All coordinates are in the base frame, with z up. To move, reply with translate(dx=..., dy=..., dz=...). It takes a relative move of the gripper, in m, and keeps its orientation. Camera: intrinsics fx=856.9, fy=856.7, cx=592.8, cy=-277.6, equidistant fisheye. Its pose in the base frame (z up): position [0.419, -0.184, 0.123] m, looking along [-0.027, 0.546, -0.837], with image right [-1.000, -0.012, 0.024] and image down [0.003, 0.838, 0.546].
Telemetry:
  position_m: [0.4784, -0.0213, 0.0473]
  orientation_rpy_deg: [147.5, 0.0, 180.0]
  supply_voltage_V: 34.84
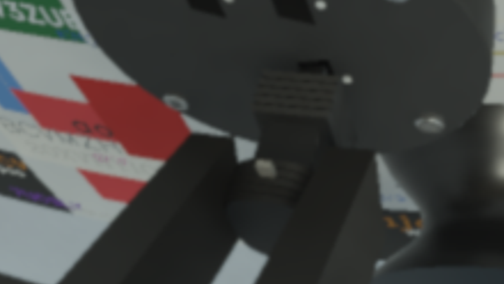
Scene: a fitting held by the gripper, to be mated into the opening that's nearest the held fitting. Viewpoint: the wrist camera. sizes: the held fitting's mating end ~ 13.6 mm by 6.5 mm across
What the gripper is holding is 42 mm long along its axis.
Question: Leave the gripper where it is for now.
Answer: translate(dx=0.0000, dy=0.0000, dz=0.0000)

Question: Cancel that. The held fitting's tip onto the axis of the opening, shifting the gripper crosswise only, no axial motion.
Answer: translate(dx=0.0000, dy=0.0001, dz=0.0000)
